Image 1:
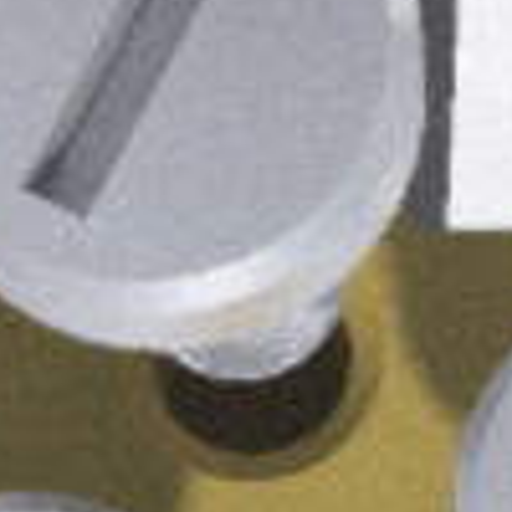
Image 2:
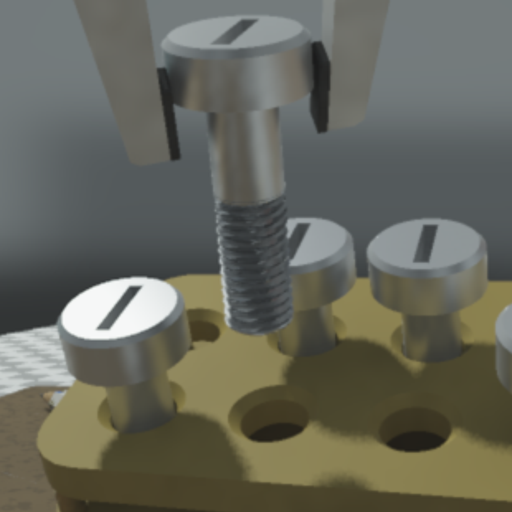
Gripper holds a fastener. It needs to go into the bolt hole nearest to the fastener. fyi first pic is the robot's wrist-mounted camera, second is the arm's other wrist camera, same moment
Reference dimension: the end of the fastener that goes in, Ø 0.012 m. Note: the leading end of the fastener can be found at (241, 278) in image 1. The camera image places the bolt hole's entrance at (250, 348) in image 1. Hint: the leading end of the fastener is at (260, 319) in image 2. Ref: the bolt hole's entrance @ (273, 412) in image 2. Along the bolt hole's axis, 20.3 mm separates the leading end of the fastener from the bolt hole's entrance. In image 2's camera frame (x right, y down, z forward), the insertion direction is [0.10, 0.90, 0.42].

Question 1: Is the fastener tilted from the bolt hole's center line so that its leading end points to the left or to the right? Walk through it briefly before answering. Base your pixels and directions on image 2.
Leading end at (260, 319)
50 mm back along its center line: (236, 36)
If it were straight, that would be at (217, 38)
The difference has a component of 19.1 px to the right
At about 6.61 px/mm, that's 19.1 / 6.61 = 2.9 mm
Its back end leans asin(2.9 / 50) = 3° that way, so its leading end points to the left
Final answer: Left
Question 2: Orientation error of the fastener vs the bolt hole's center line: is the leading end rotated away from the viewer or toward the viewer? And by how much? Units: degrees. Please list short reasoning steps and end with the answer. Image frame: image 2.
If it were straight, the fastener would be seen about 59° from end-on
It's seen about 59° from end-on
Its back end leans 59 - 59 = 0°
Final answer: 0°
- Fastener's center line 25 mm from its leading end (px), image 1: (200, 178)
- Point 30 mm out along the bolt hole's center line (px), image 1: (239, 249)
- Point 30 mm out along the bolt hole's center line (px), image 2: (251, 269)
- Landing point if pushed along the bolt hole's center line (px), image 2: (274, 413)
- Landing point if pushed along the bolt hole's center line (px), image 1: (248, 342)
